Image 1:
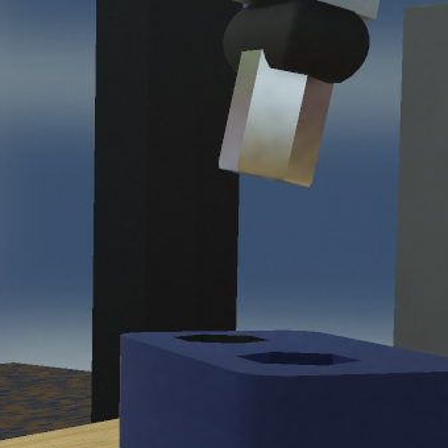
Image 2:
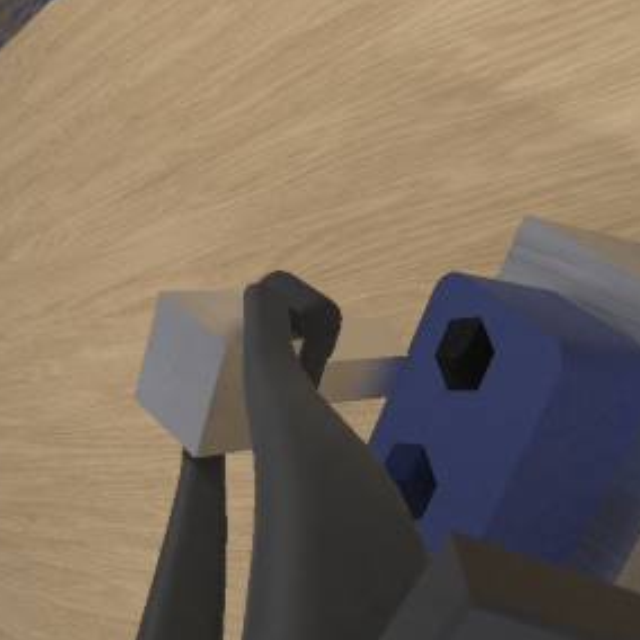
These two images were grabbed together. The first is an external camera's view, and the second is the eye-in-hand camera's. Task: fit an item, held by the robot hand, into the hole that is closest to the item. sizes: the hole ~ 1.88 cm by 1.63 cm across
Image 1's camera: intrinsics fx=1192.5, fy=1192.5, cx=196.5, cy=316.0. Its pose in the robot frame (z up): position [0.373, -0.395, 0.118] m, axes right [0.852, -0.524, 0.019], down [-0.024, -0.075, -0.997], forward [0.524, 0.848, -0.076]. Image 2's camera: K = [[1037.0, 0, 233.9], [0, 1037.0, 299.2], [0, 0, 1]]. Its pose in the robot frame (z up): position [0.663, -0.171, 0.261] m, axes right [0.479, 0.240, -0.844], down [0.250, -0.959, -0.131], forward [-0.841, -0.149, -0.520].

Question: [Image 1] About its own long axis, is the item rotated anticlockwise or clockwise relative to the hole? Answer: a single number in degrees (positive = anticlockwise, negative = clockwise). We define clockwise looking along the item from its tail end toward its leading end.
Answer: 1

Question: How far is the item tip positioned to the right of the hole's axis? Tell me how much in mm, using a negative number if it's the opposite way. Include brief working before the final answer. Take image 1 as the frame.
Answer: Leading end at (263, 177), hole at (220, 338)
Gap along the axis ≈ 30.8 mm
Pushed straight in, it lands at (260, 338)
Its miss has a component of 39.4 px to the right
Scale that way ≈ 5.22 px/mm
Offset = 39.4 / 5.22 = 7.5 mm
=> 7.5

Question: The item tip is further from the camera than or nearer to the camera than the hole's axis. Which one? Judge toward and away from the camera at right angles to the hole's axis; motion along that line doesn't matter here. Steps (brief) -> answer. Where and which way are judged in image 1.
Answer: Image 1: leading end at (263, 177), hole at (220, 338)
Image 2: leading end at (376, 357), hole at (463, 354)
Let g be the gap along the axis, d the offset away from image 1's camera, and s the offset to the right in image 1
s ≈ 7.6 mm
In image 1 it looks 30.9 mm out along the axis: 1.0 g + 0.09 d = 30.9
In image 2 it looks 3.2 mm across the axis (down is positive): -0.7 d + 0.71 s = 3.2
Solving: g = 30.6 mm, d = 3.1 mm
=> Further

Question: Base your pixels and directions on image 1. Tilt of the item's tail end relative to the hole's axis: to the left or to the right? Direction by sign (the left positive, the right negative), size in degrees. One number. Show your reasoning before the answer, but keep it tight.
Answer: Leading end at (263, 177)
30 mm back along its center line: (297, 21)
If it were straight, that would be at (267, 18)
The difference has a component of 30.1 px to the right
At about 5.3 px/mm, that's 30.1 / 5.3 = 5.7 mm
Its tail end leans asin(5.7 / 30) = 11° that way, so its leading end points to the left
=> -11
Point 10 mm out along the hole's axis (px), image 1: (221, 286)
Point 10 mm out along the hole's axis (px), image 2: (430, 349)
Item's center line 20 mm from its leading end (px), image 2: (303, 363)
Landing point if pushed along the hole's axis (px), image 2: (486, 372)

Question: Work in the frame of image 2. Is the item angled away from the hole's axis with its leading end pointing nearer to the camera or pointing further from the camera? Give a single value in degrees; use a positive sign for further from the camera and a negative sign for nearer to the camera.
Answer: 7

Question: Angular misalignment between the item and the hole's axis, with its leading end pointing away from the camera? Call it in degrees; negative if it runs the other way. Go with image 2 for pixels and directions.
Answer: 7

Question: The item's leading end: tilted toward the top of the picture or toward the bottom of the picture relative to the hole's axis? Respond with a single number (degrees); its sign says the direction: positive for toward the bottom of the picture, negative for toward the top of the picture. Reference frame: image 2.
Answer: -8

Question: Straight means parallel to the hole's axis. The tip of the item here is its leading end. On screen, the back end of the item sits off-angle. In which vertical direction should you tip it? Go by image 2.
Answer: Up
